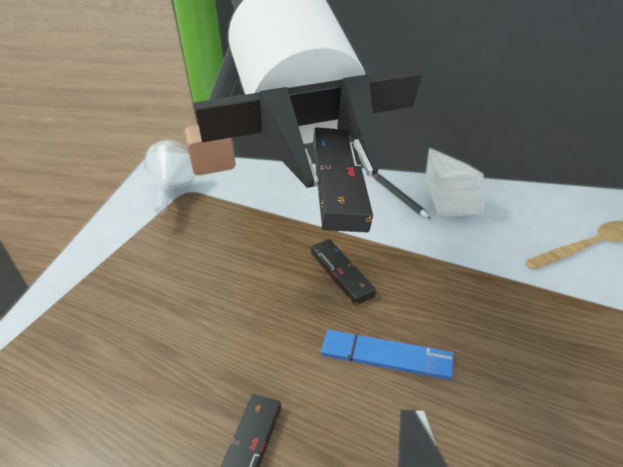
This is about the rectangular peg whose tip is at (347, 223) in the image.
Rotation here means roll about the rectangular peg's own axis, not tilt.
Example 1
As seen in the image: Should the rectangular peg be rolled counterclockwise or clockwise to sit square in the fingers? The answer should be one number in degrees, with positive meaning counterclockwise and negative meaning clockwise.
8
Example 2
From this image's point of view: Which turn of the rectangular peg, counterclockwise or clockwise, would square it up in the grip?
counterclockwise
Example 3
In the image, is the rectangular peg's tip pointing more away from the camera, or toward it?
toward
